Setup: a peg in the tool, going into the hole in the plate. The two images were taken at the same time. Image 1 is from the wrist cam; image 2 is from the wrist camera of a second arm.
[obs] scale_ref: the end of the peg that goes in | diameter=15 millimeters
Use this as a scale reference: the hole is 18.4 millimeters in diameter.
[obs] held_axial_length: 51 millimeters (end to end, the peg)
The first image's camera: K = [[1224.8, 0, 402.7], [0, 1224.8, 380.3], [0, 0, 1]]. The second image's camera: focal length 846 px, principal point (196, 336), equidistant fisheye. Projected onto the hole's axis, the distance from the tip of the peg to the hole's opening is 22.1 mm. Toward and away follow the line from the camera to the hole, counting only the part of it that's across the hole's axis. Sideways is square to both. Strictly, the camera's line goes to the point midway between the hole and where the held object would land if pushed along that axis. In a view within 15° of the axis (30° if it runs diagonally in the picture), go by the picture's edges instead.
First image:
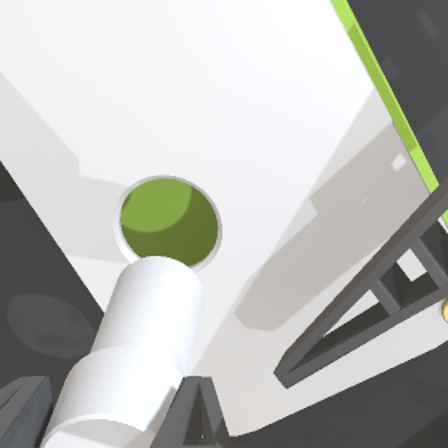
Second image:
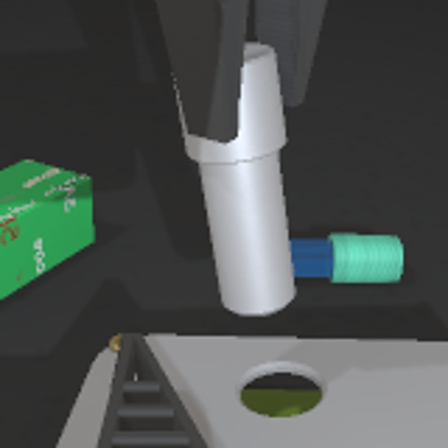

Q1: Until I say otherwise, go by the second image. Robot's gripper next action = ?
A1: Tilt the peg's rear end 5° to the right and 2° nearer to the camera, pivoting on its tip. Shift the peg 4.0 mm to the right. Then guide it straight in.
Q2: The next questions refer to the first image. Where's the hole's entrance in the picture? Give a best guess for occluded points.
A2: (167, 227)
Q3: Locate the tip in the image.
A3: (161, 291)
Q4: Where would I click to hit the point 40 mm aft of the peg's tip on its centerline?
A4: (121, 425)
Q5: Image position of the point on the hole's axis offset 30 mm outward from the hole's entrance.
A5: (138, 291)
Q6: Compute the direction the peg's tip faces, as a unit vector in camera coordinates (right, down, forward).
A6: [-0.02, -0.54, 0.84]
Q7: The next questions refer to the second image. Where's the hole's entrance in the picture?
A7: (281, 388)
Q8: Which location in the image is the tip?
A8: (259, 302)
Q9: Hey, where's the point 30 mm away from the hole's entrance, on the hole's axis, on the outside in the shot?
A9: (277, 267)
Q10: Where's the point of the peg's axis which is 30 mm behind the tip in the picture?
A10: (239, 164)
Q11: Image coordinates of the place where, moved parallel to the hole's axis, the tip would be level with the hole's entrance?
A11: (262, 388)
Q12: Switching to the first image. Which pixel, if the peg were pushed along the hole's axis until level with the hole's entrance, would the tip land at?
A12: (181, 244)
